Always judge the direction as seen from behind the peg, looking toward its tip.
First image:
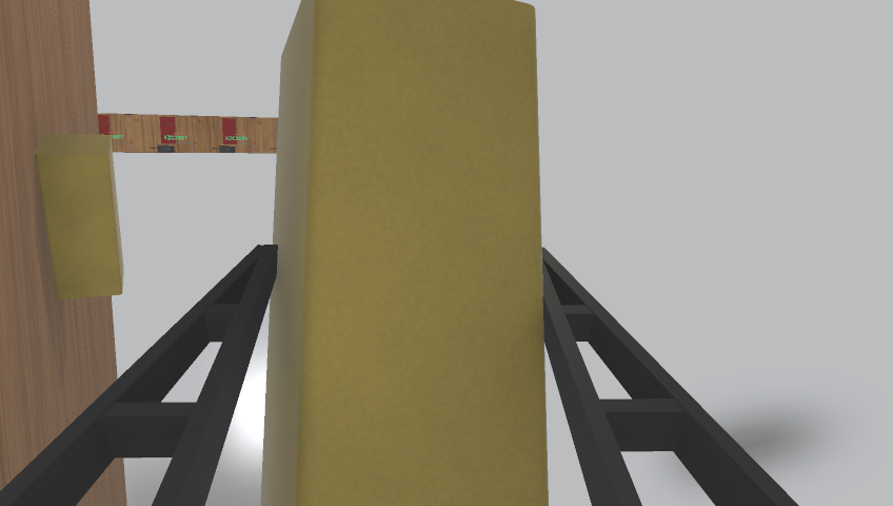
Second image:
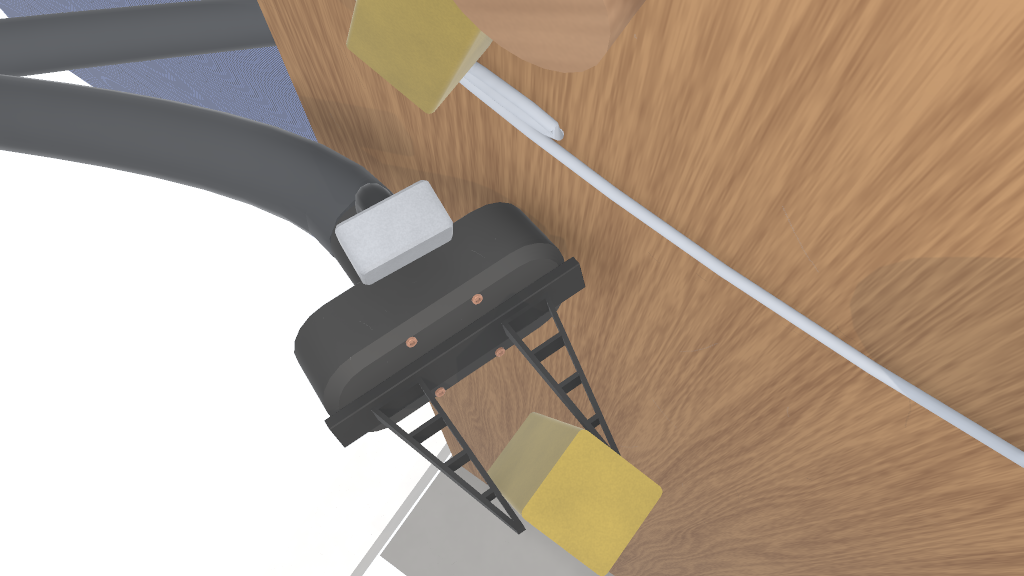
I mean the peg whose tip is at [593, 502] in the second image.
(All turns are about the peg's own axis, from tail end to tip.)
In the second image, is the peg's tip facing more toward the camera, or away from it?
toward

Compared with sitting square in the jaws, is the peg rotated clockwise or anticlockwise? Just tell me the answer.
clockwise

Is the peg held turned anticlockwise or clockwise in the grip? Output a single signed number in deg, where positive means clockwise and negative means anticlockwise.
19
